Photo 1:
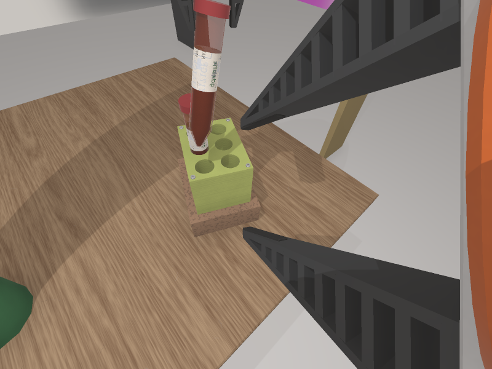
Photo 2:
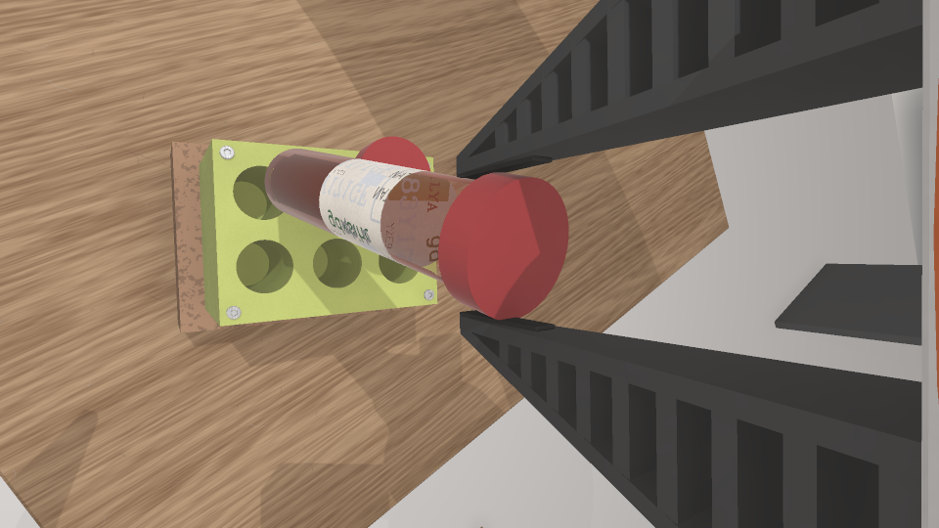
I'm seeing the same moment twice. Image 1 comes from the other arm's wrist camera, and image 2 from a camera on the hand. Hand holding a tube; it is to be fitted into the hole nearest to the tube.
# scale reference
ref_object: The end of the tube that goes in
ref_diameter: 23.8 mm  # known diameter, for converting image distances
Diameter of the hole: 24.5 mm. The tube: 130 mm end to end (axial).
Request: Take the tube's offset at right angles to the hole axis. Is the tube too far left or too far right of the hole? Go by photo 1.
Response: left
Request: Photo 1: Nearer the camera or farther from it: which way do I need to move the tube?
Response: Farther from it.
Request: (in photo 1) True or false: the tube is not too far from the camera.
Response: True
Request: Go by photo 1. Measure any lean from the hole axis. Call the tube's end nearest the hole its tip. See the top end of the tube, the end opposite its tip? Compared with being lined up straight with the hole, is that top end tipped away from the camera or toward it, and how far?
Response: Away from the camera, 10 degrees.
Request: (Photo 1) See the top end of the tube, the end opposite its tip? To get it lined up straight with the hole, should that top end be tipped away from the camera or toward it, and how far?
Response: Toward the camera, 10 degrees.
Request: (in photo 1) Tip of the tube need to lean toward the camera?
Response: No
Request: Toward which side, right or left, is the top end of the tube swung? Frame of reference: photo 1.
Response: right
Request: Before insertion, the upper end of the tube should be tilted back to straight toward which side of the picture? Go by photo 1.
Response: Left
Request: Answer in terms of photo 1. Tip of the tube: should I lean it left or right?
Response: Right.
